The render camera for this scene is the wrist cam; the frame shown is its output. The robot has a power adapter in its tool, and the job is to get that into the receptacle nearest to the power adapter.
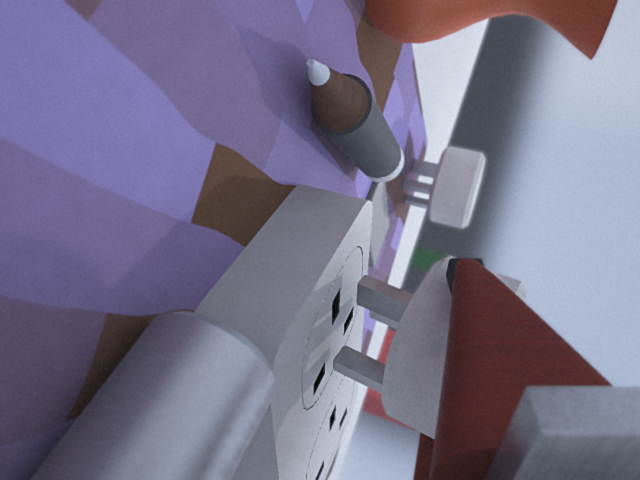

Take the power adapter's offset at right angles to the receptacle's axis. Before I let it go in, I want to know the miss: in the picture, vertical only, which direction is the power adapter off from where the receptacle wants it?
Up
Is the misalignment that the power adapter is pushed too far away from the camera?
Yes
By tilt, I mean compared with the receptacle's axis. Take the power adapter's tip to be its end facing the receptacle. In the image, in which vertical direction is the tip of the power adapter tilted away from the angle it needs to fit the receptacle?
Up
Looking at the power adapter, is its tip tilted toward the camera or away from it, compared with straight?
away
